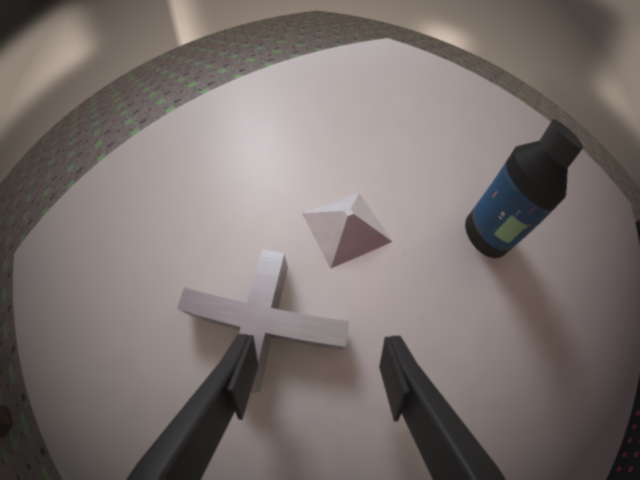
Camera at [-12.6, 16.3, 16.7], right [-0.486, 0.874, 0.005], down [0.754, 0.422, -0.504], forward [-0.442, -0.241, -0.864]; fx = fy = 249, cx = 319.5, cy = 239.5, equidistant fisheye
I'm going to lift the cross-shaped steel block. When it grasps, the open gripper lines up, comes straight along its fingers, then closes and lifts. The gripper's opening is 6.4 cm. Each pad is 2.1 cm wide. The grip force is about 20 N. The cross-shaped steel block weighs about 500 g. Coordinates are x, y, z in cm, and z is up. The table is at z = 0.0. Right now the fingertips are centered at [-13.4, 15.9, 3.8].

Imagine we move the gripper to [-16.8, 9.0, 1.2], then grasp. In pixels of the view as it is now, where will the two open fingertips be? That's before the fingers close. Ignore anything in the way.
[214, 260] and [301, 262]

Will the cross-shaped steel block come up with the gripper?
Yes

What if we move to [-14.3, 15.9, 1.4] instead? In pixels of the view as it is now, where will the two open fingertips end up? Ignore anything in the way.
[273, 342] and [378, 343]

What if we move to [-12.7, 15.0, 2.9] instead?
[239, 353] and [356, 358]
